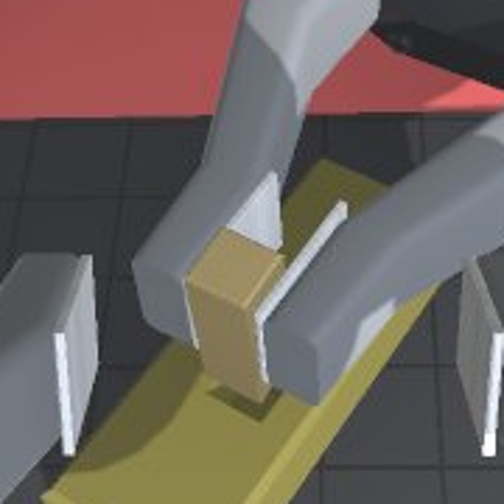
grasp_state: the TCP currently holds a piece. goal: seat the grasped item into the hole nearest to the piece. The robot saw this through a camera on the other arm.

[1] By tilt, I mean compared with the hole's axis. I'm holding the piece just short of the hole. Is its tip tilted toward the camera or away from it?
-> Away from the camera.
